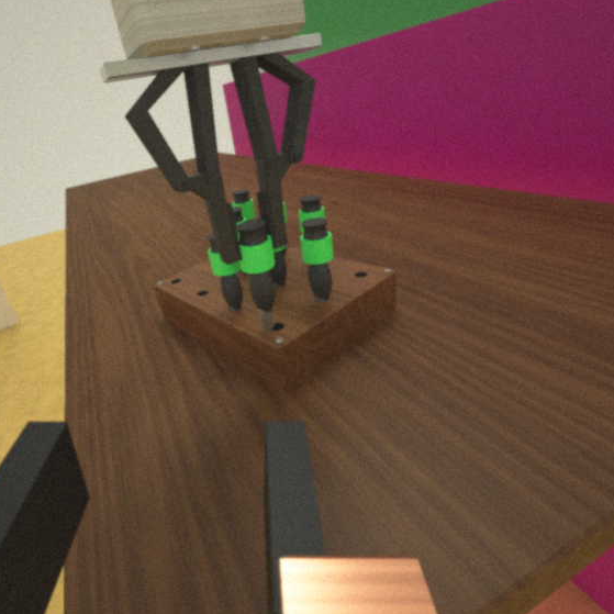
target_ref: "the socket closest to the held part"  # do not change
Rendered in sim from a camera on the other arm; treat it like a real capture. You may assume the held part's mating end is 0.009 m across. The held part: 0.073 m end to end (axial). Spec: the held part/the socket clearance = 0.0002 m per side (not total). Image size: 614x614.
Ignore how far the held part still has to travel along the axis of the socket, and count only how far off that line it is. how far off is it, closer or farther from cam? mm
closer, 2.4 mm
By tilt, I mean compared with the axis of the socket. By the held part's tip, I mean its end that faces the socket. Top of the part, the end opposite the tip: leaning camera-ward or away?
Camera-ward
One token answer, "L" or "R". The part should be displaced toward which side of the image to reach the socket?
R
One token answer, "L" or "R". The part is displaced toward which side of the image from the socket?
L
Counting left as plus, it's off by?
5.5 mm
